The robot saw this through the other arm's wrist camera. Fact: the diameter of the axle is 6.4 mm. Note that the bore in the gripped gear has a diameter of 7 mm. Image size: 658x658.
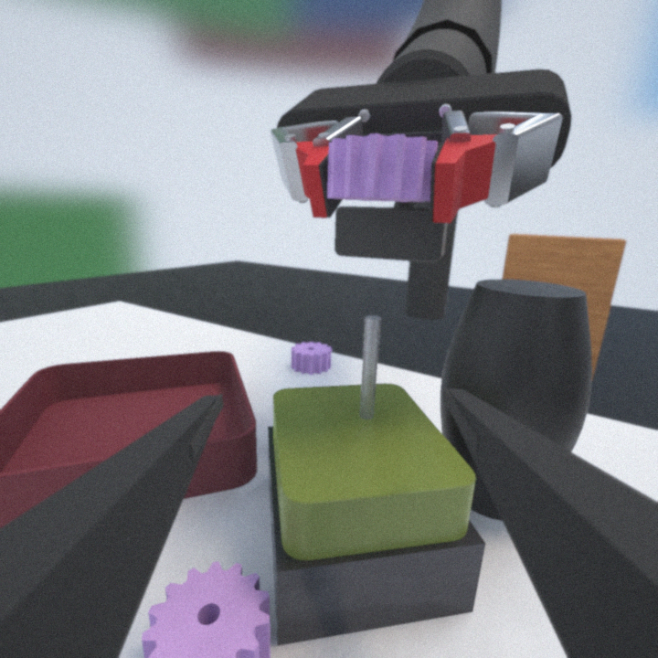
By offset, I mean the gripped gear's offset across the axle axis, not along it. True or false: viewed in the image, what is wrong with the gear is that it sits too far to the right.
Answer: False
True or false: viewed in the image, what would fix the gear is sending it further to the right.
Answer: True
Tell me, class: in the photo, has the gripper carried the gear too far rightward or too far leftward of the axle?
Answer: It has carried it too far leftward.
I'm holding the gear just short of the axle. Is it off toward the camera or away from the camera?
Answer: It's off toward the camera.
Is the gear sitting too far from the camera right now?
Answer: No
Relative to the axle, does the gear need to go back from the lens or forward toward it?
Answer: Back from the lens, 2.9 mm.
